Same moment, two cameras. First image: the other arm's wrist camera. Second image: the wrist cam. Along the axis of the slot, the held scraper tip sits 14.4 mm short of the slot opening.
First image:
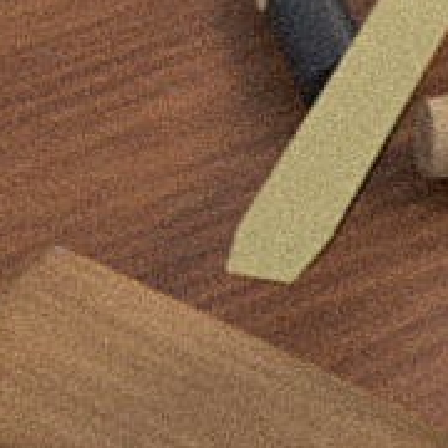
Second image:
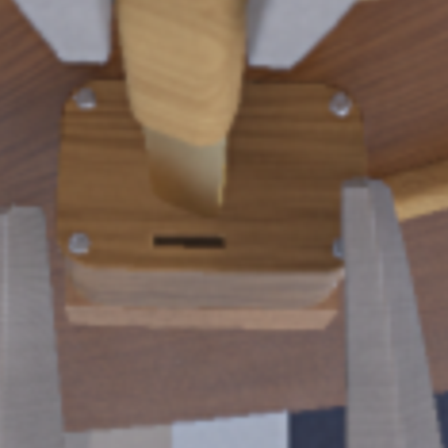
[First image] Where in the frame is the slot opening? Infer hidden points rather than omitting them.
(216, 347)
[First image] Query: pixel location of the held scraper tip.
(258, 278)
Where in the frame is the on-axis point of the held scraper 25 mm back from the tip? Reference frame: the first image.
(332, 153)
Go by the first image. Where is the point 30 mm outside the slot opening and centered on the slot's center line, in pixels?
(319, 188)
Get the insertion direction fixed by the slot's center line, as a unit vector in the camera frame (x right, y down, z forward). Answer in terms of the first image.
[-0.50, 0.69, -0.53]
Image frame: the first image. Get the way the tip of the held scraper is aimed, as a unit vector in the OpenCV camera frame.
[-0.47, 0.72, -0.52]
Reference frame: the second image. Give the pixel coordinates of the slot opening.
(189, 240)
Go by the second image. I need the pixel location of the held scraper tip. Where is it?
(185, 208)
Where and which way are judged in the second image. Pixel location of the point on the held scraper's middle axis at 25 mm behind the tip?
(185, 179)
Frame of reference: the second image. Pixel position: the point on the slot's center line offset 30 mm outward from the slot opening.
(193, 206)
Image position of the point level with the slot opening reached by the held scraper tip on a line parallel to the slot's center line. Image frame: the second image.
(184, 224)
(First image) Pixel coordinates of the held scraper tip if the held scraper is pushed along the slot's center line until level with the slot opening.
(207, 357)
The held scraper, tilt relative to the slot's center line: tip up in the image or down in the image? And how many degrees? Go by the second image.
1° up
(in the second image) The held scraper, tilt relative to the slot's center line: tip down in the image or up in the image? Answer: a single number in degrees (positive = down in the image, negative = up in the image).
-1
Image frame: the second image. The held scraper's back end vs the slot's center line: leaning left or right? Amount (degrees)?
2° left
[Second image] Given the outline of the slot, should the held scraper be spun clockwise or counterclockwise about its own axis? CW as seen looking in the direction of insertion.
Counterclockwise
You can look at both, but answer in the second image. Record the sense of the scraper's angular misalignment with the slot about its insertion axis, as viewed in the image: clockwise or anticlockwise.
clockwise
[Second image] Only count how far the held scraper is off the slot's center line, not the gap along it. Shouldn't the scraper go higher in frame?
No
